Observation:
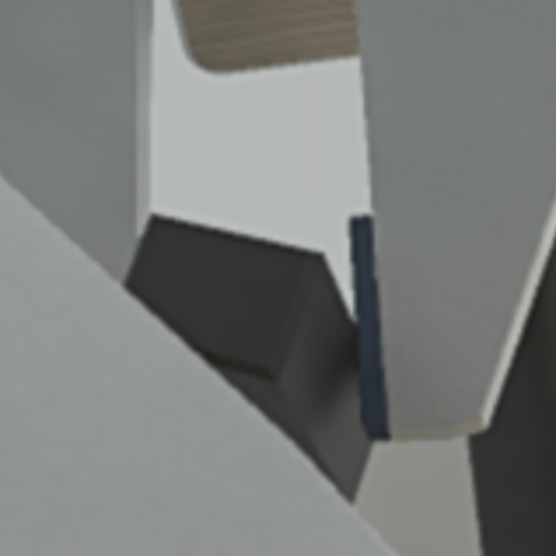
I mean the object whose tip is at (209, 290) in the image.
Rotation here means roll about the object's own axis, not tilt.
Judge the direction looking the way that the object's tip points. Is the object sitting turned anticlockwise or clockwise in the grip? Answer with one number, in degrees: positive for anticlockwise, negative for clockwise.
20
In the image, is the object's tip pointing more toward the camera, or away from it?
Toward
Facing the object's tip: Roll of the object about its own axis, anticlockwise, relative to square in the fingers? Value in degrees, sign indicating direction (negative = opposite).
-20
